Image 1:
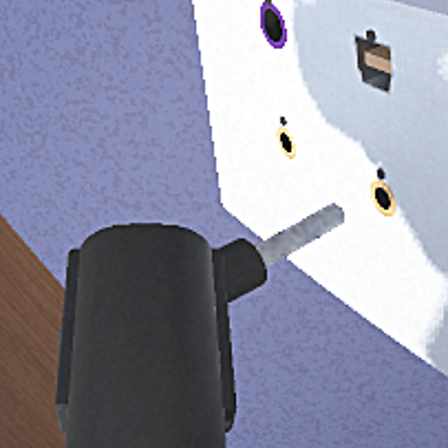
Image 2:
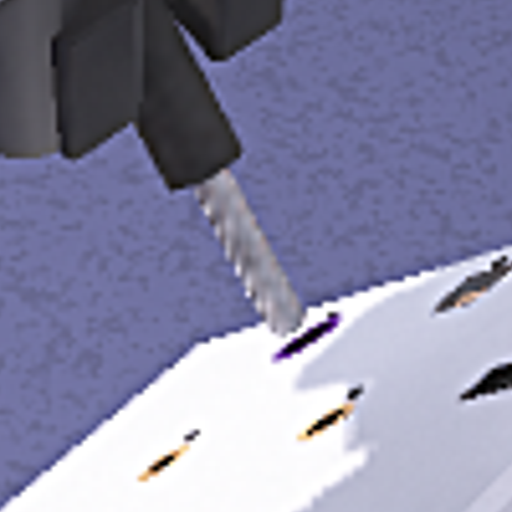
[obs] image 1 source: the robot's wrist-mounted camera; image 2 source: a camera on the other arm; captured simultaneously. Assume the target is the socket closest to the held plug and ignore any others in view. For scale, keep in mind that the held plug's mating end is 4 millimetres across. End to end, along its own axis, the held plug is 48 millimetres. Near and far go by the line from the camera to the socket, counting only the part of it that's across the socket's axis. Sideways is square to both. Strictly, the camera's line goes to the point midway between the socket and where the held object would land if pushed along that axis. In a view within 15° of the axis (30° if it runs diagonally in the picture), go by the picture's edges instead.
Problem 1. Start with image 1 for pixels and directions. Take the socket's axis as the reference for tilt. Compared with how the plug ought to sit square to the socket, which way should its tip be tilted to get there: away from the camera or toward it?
Toward it
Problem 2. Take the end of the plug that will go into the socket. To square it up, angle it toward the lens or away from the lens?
Toward the lens
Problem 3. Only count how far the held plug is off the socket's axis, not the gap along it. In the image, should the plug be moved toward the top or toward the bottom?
Bottom
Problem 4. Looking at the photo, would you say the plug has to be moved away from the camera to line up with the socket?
Yes
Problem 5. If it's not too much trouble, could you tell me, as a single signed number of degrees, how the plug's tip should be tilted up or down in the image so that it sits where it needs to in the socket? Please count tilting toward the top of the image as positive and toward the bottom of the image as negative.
-4°
